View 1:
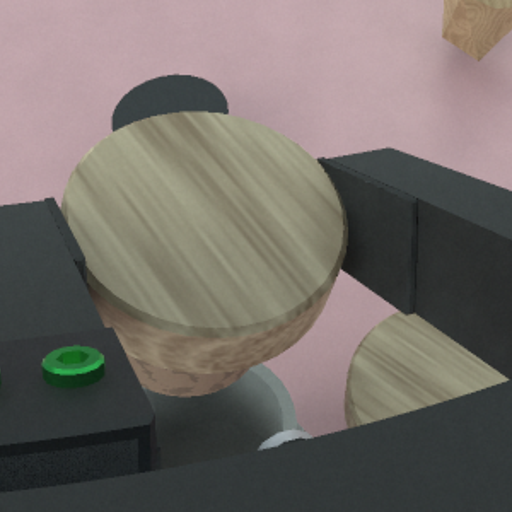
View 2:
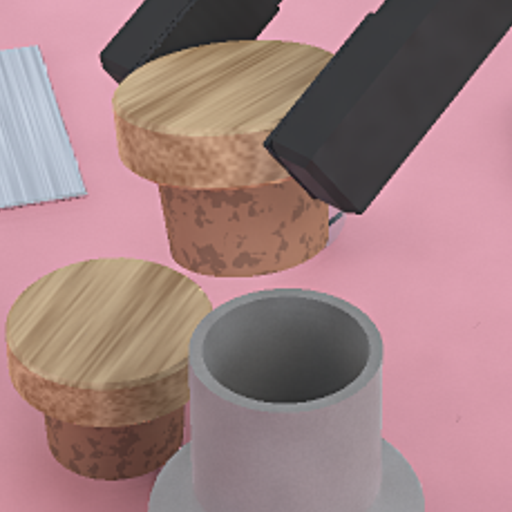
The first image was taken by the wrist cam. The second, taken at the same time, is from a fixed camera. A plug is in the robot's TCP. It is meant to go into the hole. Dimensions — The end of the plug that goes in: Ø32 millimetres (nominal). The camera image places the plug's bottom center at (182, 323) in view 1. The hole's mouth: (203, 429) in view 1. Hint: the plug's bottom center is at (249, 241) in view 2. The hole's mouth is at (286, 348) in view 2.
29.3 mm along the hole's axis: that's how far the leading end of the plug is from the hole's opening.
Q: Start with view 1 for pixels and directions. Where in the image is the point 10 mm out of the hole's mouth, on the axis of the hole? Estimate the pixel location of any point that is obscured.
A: (199, 408)
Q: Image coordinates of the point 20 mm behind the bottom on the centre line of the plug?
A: (197, 257)
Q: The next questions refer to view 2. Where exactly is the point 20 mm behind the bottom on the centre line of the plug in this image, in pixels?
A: (239, 144)
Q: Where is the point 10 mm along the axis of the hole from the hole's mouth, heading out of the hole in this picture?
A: (285, 308)
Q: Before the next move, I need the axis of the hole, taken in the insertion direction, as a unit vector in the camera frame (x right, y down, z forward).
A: [-0.01, 0.86, 0.51]
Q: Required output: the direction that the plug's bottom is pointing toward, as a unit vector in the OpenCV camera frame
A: [0.08, 0.94, 0.33]
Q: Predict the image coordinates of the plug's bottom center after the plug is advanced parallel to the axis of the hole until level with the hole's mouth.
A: (251, 363)
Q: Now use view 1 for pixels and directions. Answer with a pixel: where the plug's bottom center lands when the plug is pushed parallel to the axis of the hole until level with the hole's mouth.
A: (195, 396)
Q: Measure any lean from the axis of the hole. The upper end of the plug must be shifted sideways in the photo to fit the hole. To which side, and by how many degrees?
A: Left, 12.7°
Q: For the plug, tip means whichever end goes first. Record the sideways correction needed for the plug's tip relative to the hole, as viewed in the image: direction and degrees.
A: Right, 12.7°
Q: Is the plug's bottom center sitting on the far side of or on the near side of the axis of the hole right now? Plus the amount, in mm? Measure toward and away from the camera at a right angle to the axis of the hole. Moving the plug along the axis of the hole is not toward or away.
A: 8.0 mm to the far side
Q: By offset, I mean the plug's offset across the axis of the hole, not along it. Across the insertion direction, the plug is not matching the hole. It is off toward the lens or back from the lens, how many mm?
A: Back from the lens, 8.0 mm.
